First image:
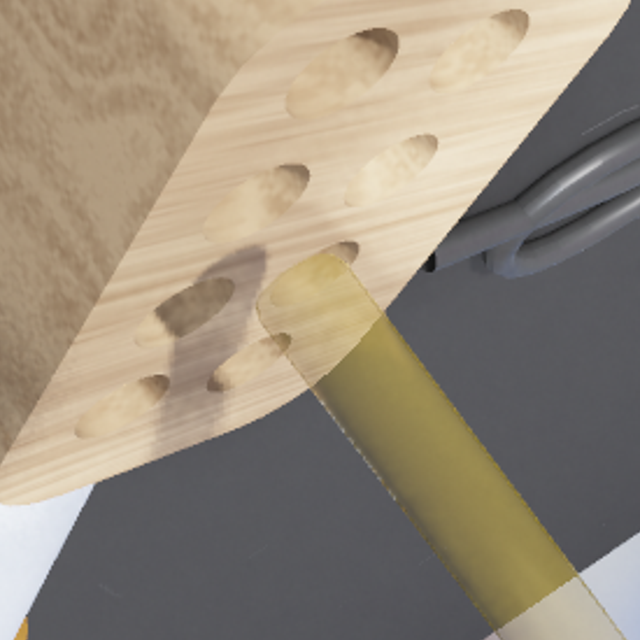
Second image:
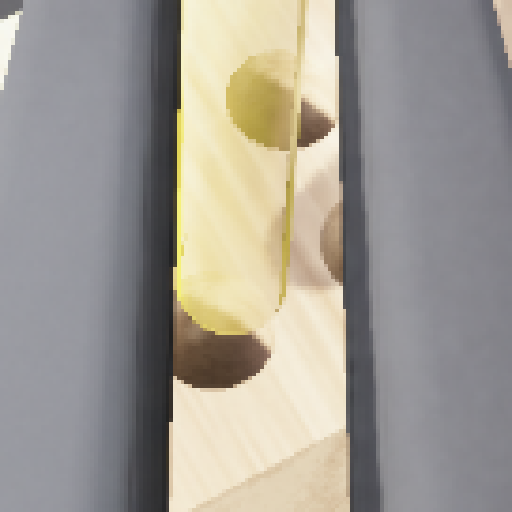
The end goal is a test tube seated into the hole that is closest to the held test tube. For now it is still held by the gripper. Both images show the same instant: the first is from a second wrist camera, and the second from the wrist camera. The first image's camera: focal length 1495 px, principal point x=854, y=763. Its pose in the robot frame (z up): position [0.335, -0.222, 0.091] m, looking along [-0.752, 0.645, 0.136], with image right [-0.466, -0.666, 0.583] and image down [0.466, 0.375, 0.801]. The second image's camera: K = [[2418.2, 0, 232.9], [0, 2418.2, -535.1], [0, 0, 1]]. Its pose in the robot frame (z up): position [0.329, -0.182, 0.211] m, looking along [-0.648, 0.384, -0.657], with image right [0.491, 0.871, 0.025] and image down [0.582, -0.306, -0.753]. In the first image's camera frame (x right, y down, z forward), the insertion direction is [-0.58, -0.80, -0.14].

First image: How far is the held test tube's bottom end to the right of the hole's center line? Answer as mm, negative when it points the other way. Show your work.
Tip at x=296, y=282, hole at x=257, y=203
Gap along the axis ≈ 6.3 mm
Pushed straight in, it lands at x=243, y=213
Its miss has a component of 16.3 px to the left
Scale that way ≈ 13.12 px/mm
Offset = 16.3 / 13.12 = 1.2 mm
=> -1.2
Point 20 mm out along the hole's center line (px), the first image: x=419, y=420
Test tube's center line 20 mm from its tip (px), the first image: x=456, y=496
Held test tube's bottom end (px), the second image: x=231, y=288
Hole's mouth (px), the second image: x=212, y=329
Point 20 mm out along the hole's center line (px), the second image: x=218, y=178
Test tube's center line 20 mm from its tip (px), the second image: x=238, y=129
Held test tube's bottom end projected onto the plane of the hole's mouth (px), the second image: x=228, y=333
